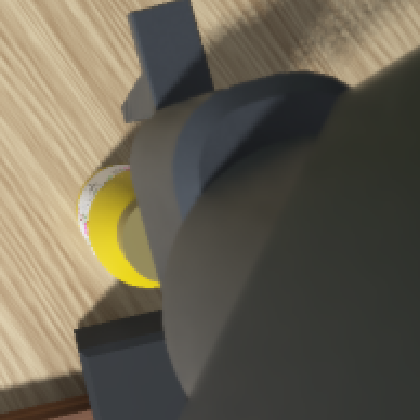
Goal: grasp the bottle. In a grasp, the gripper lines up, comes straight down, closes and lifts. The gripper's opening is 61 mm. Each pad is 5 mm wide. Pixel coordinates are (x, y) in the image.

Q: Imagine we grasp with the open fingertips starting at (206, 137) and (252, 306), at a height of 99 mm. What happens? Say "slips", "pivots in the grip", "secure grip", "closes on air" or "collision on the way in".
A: closes on air
